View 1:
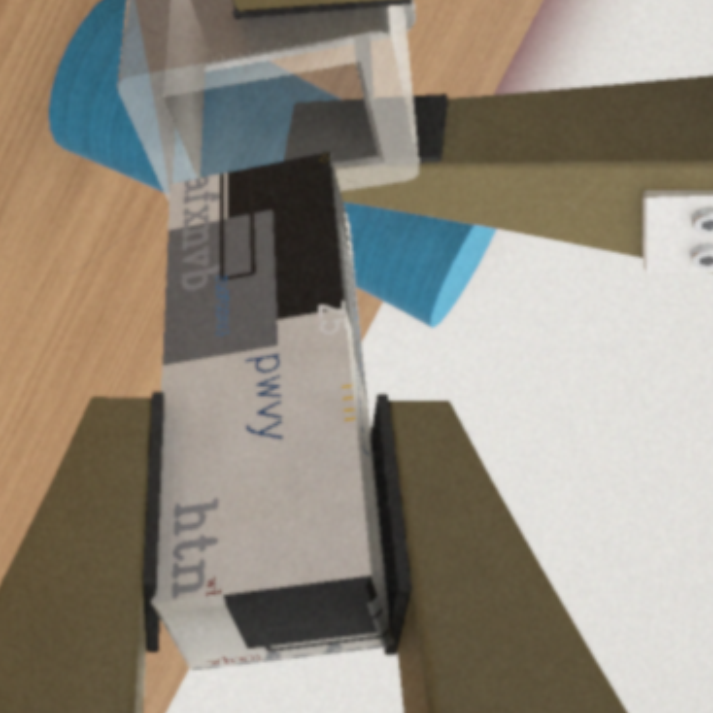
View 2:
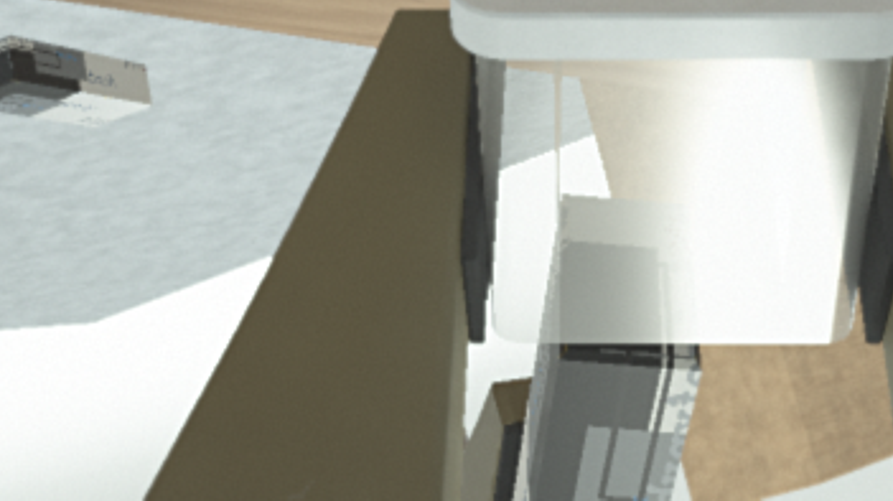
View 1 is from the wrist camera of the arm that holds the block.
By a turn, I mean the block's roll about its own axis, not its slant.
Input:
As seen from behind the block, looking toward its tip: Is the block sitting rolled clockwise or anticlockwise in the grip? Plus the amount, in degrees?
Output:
15.5 degrees anticlockwise

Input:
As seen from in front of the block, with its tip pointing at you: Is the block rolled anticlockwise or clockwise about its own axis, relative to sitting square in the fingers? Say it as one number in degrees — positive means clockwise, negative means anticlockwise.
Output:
15.5
